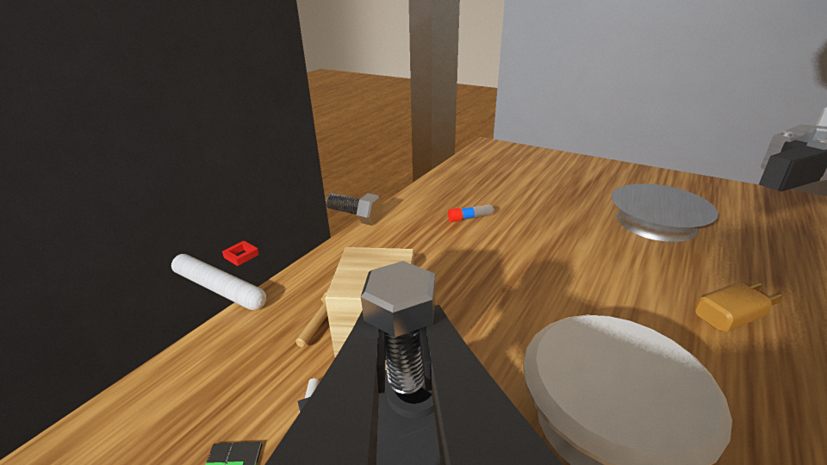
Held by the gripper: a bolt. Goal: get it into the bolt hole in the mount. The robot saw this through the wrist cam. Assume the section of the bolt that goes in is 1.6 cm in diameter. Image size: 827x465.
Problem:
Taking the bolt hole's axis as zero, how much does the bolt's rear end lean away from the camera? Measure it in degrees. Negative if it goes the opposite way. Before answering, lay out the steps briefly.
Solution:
Tip at (406, 379)
50 mm back along its center line: (398, 285)
If it were straight, that would be at (402, 285)
The difference has a component of 0.1 px closer to the camera
At about 1.76 px/mm, that's 0.1 / 1.76 = 0.1 mm
Its rear end leans asin(0.1 / 50) = 0° that way
Answer: 0
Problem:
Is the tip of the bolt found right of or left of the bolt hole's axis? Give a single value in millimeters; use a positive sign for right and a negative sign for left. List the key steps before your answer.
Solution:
Tip at (406, 379), bolt hole at (414, 386)
Gap along the axis ≈ 9.2 mm
Pushed straight in, it lands at (407, 393)
Its miss has a component of 7.3 px left
Scale that way ≈ 2.3 px/mm
Offset = 7.3 / 2.3 = 3.2 mm
Answer: -3.2
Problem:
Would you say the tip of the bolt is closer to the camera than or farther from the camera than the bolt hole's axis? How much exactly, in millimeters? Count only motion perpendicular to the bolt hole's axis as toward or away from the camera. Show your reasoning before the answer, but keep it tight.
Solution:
Tip at (406, 379), bolt hole at (414, 386)
Gap along the axis ≈ 9.2 mm
Pushed straight in, it lands at (407, 393)
Its miss has a component of 6.8 px closer to the camera
Scale that way ≈ 1.94 px/mm
Offset = 6.8 / 1.94 = 3.5 mm
Answer: Closer, 3.5 mm
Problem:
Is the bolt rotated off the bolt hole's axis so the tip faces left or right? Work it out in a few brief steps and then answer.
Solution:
Tip at (406, 379)
50 mm back along its center line: (398, 285)
If it were straight, that would be at (402, 285)
The difference has a component of 3.7 px left
At about 2.8 px/mm, that's 3.7 / 2.8 = 1.3 mm
Its rear end leans asin(1.3 / 50) = 1° that way, so its tip points right
Answer: Right
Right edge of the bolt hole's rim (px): (434, 385)
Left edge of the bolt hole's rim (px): (394, 387)
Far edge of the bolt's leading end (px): (406, 365)
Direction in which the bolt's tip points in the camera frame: [0.06, 0.85, 0.52]
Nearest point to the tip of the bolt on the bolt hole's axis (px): (413, 372)
